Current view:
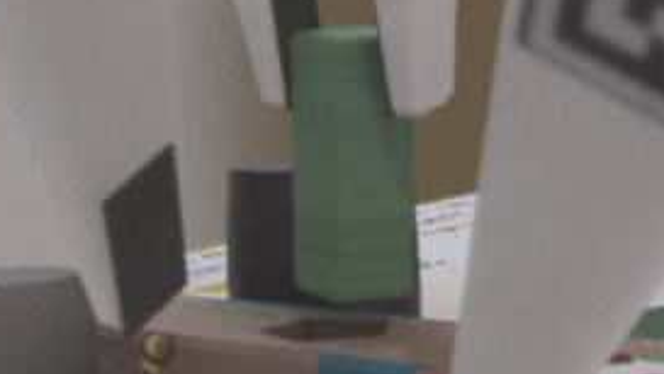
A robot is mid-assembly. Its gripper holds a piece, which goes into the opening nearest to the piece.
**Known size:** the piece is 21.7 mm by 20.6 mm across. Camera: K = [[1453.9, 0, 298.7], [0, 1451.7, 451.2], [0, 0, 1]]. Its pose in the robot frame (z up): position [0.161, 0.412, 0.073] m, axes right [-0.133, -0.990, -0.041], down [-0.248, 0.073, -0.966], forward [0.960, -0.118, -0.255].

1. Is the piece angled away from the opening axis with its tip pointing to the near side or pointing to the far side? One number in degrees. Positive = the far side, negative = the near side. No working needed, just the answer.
7
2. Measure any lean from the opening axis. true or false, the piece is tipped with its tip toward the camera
false
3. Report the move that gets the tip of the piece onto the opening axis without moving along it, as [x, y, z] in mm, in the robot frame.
[-6.5, 7.0, 0.0]
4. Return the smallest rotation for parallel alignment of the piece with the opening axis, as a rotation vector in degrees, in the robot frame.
[-1, 7, 0]
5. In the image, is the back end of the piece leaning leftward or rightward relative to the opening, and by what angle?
Rightward, 2°
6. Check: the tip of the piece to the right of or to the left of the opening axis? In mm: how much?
right, 5.9 mm
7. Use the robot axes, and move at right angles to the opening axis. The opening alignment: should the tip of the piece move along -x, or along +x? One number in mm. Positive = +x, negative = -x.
-6.5
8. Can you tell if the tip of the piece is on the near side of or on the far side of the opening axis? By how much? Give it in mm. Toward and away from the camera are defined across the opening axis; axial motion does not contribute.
Hard to tell from this view: somewhere between 5.0 mm to the far side and 16.0 mm to the far side. A closer look or another angle would help.
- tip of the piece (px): [358, 289]
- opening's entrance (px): [327, 329]
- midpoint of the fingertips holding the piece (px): [357, 104]
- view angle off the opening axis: 80°
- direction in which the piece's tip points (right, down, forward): [0.02, 0.93, 0.37]
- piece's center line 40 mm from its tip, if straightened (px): [351, 59]
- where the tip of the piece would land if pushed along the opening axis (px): [359, 320]
